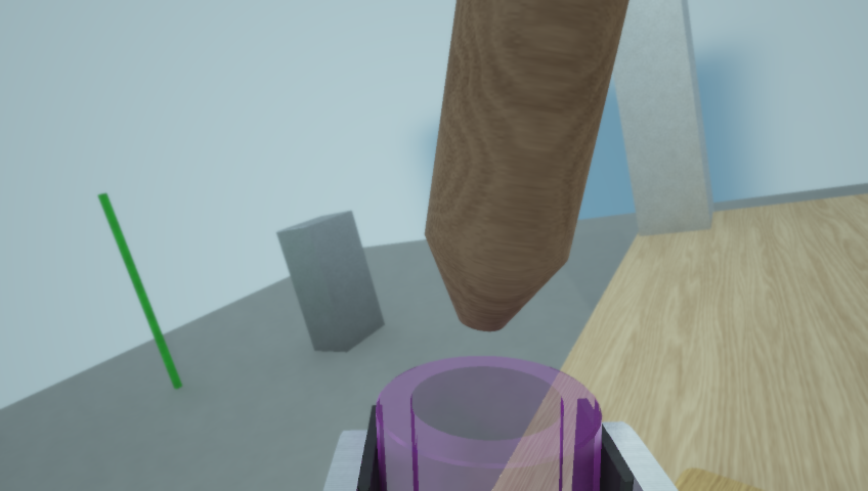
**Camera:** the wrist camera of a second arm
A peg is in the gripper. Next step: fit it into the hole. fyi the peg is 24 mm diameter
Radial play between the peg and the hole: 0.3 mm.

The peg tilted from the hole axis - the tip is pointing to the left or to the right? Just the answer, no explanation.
Left

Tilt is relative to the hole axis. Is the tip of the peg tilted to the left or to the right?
The tip is tilted to the left.

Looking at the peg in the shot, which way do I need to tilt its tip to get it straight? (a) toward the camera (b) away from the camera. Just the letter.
a

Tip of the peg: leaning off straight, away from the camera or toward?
Away

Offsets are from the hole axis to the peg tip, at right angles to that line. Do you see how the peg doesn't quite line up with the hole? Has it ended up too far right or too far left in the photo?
It's ended up too far left.

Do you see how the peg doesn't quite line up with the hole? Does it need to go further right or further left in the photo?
It needs to go further right.

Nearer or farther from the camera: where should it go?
nearer

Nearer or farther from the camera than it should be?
farther
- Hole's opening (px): (485, 397)
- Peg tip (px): (481, 320)
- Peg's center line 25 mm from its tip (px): (507, 180)
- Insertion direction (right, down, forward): [0.03, 0.99, 0.16]
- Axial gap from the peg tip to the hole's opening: 10.6 mm
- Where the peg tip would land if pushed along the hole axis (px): (481, 377)
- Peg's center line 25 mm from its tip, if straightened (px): (479, 176)
